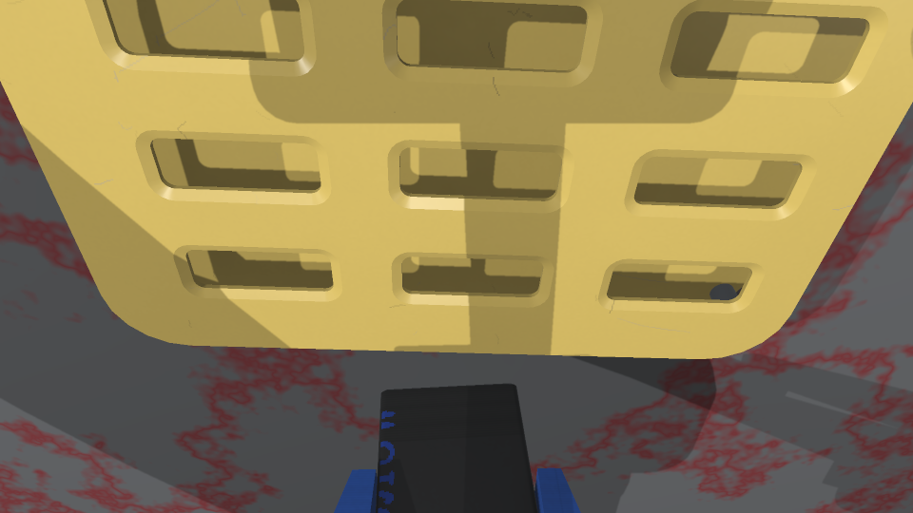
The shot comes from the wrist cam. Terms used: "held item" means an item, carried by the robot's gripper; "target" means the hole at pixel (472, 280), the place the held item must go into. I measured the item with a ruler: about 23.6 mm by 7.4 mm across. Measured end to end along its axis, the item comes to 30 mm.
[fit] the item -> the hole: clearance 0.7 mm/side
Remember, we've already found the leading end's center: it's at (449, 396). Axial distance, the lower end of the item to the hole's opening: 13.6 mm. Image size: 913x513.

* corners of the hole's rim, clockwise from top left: (401, 259), (545, 264), (538, 301), (402, 297)
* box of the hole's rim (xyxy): [401, 259, 545, 301]
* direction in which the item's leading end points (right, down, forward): [-0.06, -0.65, 0.75]
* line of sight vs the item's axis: 55°
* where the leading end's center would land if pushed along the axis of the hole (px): (449, 339)
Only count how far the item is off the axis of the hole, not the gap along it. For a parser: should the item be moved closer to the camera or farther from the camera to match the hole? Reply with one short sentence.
It should be moved closer to the camera.
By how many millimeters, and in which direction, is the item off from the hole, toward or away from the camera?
15 mm away from the camera
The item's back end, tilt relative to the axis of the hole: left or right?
right
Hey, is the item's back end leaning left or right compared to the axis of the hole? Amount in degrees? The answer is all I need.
right, 3°
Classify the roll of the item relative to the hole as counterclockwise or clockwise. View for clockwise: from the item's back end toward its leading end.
counterclockwise
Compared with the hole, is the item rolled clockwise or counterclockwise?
counterclockwise
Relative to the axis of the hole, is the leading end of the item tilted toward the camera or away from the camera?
toward
